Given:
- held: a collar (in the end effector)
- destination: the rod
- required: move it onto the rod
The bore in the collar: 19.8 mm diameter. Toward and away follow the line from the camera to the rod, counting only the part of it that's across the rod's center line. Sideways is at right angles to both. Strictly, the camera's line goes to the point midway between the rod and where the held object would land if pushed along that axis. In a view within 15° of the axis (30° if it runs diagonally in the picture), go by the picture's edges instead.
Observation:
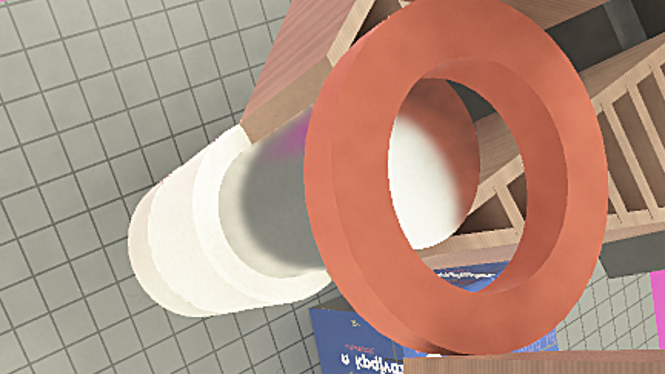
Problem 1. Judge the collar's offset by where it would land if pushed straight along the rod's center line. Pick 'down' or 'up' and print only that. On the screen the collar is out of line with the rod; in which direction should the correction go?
up
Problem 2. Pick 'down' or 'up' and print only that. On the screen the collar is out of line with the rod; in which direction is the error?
down
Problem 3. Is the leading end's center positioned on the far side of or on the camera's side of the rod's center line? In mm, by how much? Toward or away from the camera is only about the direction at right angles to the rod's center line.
far side, 0.6 mm
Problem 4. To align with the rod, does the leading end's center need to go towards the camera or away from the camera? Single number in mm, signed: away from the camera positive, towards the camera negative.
-0.6
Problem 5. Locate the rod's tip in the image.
(408, 154)
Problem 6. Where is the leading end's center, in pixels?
(446, 188)
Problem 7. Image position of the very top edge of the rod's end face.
(379, 61)
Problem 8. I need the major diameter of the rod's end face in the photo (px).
192 px
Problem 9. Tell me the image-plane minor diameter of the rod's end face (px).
149 px
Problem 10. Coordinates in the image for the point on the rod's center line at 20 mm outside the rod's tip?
(625, 61)
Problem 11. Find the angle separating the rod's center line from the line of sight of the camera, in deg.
43.2 degrees
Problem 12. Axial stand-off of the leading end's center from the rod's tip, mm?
2.6 mm
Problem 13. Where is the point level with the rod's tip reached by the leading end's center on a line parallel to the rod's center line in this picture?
(425, 195)
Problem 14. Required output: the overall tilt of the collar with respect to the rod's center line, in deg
0.0 degrees
